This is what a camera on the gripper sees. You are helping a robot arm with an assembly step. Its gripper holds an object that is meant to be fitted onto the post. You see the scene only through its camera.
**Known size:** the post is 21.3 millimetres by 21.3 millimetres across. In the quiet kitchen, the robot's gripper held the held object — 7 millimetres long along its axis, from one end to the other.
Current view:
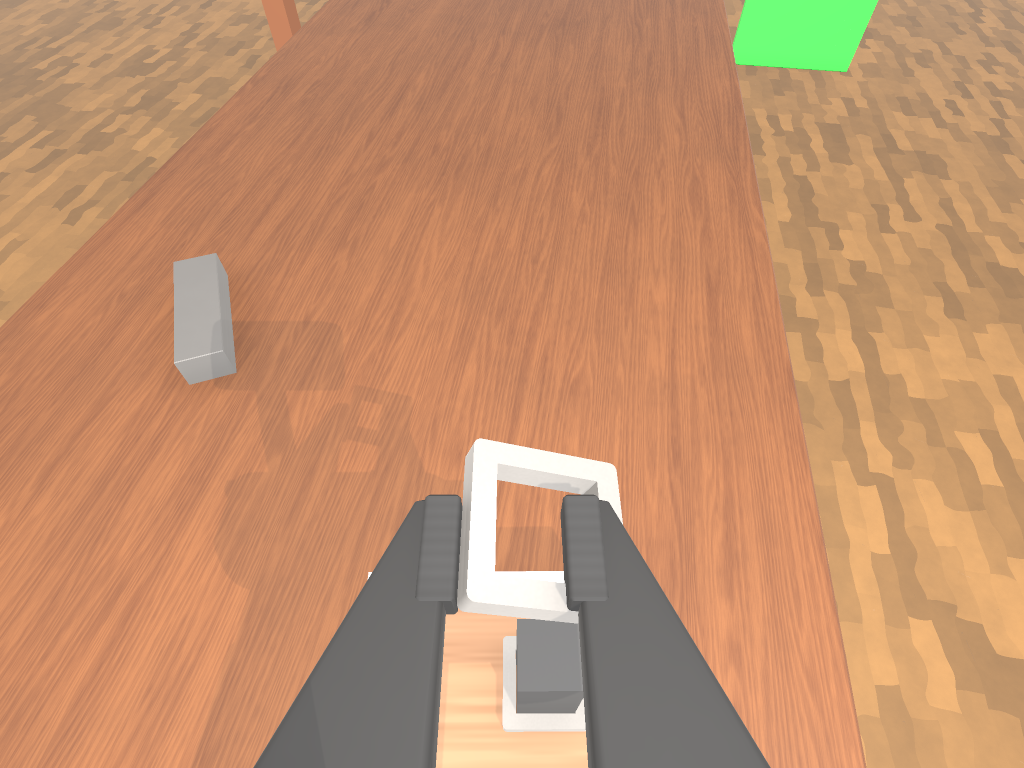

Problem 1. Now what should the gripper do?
Swing the object's top 20° left, pivoting on its lower end. Move the object 7.3 mm right and 1.9 mm down in the image. Then push it straight on.
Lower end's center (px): (537, 536)
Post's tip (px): (550, 653)
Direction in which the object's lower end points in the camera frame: [-0.34, 0.56, 0.75]

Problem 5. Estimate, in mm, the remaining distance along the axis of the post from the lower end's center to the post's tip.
Unclear when looking along the axis: about 73 to 94 mm. A side view would help.
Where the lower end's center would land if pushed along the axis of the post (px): (527, 647)
